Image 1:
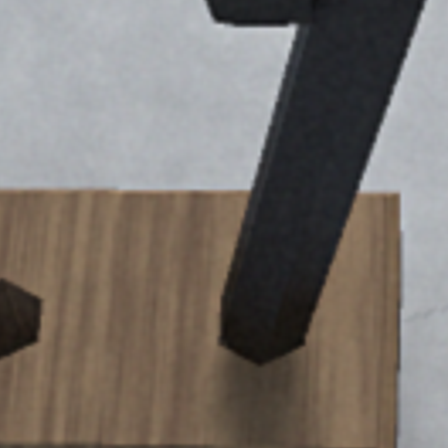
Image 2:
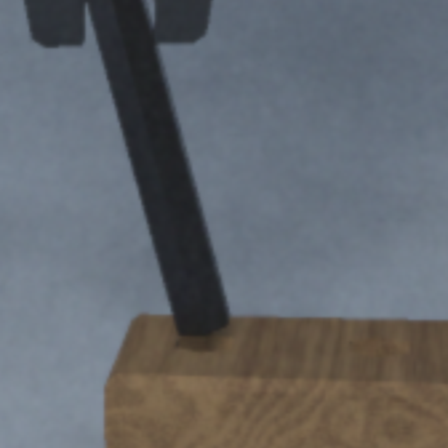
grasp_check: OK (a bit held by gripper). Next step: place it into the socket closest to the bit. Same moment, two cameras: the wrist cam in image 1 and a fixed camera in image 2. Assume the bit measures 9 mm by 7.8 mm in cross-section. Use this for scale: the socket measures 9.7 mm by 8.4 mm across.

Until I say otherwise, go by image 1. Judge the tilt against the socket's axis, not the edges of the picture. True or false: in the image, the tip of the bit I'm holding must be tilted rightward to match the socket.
True
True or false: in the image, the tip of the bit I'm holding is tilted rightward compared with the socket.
False
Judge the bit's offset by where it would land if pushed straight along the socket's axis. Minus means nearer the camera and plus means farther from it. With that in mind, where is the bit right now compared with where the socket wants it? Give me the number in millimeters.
-1.5 mm
